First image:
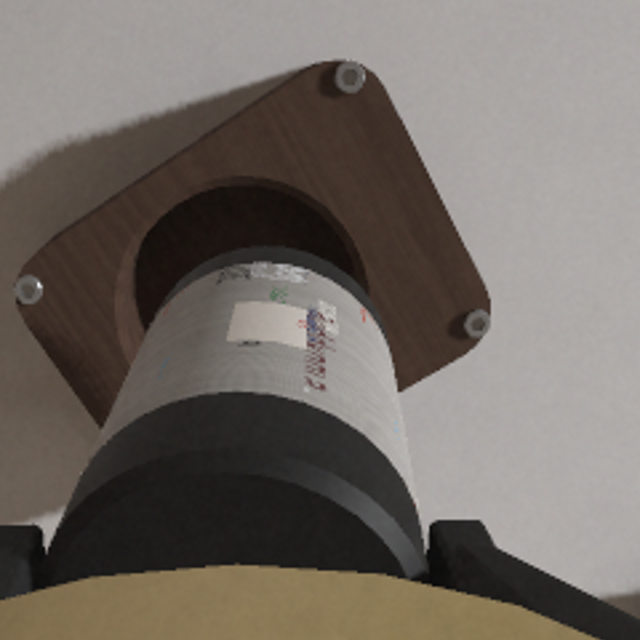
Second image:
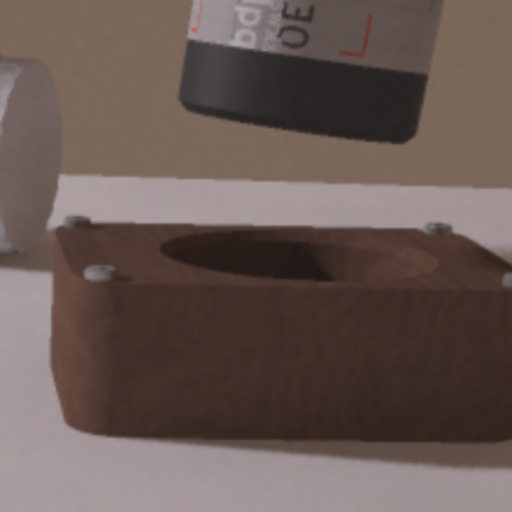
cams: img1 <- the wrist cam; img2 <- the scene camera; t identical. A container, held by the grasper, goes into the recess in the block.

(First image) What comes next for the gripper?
Tilt the container's tail end 4.5° to the right and 5.3° toward the top of the picture, pivoting on its leading end. Move the container 5.0 mm to the left and 5.9 mm toward the top of the picture. Then push it straight in.
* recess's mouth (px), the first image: (242, 311)
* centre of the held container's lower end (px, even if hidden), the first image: (267, 366)
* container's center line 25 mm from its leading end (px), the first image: (261, 414)
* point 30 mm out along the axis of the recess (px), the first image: (243, 343)
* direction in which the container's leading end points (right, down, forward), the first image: [0.07, -0.50, 0.86]
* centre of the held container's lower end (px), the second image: (294, 126)
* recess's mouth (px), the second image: (297, 254)
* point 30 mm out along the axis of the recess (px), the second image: (309, 108)
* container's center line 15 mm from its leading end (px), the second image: (308, 52)
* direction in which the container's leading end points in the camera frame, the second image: [-0.14, 0.95, 0.29]
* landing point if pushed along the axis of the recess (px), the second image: (284, 247)
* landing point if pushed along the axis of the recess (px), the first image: (264, 336)

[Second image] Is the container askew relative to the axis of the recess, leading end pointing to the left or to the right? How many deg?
left, 6.1°

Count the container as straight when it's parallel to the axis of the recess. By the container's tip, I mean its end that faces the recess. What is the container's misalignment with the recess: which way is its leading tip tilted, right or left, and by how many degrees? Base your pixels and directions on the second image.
Left, 6.1 degrees
